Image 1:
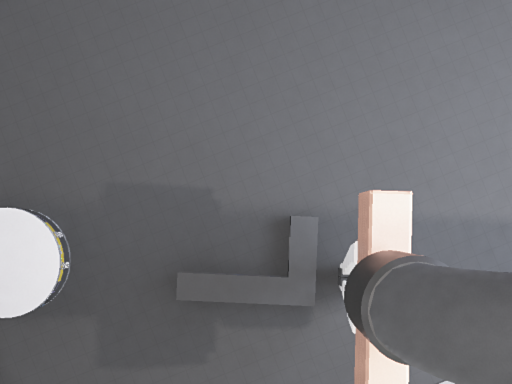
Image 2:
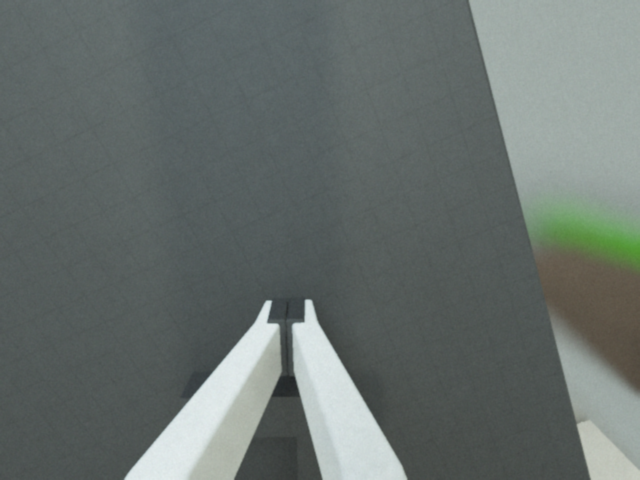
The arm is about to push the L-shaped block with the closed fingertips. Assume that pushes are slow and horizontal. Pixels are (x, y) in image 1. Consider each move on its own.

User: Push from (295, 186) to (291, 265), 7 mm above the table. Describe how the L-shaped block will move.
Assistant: It slides, and turns clockwise by about 20° (seen from above).

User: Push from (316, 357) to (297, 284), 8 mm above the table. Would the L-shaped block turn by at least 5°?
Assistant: Yes.

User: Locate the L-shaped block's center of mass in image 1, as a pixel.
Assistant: (263, 275)

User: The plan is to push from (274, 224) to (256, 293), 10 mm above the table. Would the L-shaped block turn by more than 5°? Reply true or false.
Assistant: false

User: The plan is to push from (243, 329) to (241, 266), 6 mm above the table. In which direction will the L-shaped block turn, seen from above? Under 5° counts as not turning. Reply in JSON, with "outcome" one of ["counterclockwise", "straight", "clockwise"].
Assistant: {"outcome": "clockwise"}

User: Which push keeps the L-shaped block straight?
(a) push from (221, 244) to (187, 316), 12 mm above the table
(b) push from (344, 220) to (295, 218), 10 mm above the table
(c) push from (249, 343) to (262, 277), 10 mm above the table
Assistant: (c)

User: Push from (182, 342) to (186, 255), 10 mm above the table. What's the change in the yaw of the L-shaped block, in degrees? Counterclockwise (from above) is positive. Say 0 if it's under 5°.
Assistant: -30

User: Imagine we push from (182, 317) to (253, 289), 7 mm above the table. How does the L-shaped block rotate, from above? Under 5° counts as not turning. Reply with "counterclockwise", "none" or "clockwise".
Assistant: clockwise

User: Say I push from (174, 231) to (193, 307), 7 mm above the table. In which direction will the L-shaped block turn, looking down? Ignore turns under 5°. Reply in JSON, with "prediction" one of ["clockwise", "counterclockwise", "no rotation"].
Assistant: {"prediction": "counterclockwise"}

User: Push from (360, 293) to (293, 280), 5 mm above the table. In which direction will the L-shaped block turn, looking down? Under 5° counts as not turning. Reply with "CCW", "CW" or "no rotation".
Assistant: no rotation

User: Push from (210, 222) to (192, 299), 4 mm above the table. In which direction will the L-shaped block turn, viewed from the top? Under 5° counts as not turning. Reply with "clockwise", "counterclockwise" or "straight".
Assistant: counterclockwise
